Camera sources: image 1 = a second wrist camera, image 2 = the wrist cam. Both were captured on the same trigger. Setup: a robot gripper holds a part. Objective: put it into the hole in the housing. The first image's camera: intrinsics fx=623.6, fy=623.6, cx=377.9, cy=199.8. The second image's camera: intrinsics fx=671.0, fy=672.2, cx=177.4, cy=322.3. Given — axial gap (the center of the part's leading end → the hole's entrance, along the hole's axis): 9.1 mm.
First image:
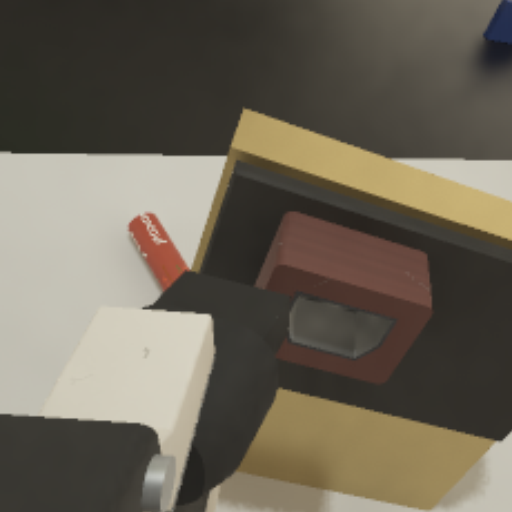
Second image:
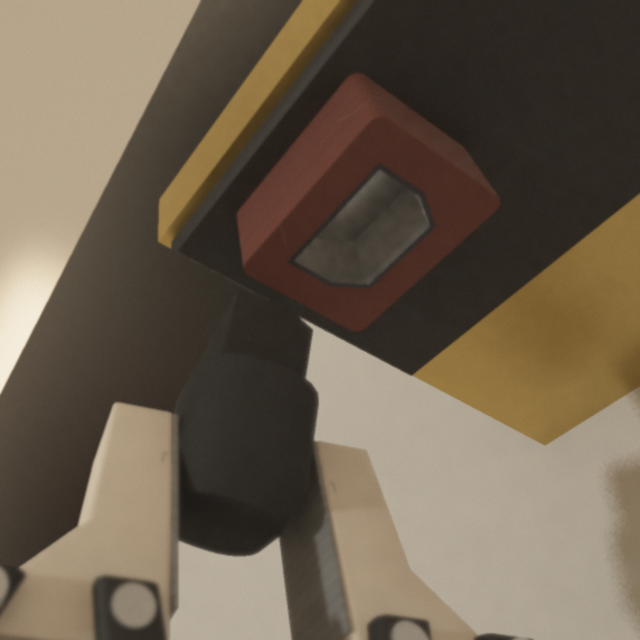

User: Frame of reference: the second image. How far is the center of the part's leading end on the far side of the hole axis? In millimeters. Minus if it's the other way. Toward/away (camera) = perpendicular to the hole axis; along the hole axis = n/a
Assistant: +7
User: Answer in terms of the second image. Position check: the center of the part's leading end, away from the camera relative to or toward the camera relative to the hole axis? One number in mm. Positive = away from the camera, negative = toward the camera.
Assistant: +7
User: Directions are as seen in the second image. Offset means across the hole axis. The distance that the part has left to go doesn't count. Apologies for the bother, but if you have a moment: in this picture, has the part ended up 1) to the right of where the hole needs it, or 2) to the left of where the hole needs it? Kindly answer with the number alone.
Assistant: 2
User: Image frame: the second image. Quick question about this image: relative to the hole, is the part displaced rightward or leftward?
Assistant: It's displaced leftward.
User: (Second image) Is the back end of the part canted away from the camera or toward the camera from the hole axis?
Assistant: away
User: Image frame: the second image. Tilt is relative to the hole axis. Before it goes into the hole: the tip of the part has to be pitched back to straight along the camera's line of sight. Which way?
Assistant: Away from the lens
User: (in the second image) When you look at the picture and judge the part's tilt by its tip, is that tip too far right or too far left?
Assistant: The tip is too far right.
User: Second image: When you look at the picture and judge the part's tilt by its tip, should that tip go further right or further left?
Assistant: The tip should go further left.
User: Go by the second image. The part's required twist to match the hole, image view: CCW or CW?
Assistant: CW
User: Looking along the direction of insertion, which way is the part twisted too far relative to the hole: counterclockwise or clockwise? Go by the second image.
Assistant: counterclockwise
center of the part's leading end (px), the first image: (237, 313)
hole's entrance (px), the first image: (334, 329)
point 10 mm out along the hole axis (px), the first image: (332, 369)
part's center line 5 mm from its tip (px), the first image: (225, 329)
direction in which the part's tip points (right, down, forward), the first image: [0.23, -0.42, 0.88]
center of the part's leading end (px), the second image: (258, 336)
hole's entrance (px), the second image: (367, 237)
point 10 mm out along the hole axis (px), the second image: (381, 274)
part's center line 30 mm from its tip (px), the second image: (222, 503)
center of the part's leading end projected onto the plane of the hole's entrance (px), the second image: (253, 302)
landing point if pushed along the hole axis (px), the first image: (245, 278)
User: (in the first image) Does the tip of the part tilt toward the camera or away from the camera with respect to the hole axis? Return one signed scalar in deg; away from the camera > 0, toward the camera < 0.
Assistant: +10
